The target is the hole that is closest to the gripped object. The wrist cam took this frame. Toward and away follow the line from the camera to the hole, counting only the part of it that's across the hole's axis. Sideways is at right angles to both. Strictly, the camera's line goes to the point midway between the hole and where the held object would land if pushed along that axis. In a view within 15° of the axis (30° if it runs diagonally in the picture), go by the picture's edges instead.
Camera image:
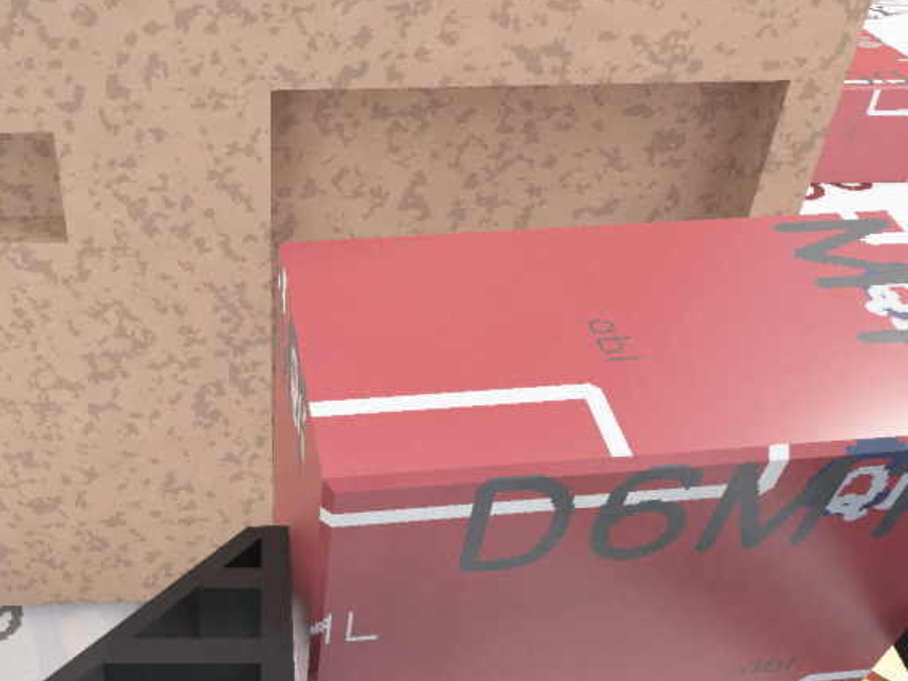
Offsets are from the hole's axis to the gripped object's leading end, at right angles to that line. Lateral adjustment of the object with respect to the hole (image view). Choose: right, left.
Right
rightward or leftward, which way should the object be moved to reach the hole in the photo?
rightward
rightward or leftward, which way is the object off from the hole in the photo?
leftward
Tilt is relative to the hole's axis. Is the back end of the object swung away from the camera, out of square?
Yes
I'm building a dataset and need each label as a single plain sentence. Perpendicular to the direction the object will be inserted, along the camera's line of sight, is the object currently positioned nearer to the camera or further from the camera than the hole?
It is positioned nearer to the camera.
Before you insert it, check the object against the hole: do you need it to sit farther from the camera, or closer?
Farther
